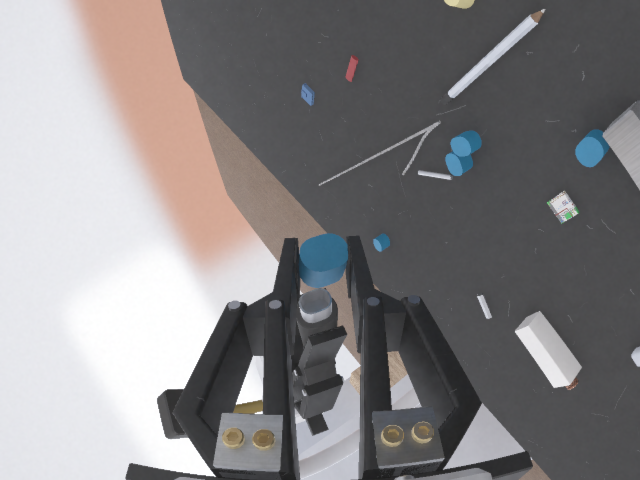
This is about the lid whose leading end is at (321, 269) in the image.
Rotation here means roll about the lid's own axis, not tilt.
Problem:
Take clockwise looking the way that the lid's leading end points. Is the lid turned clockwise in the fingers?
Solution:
no
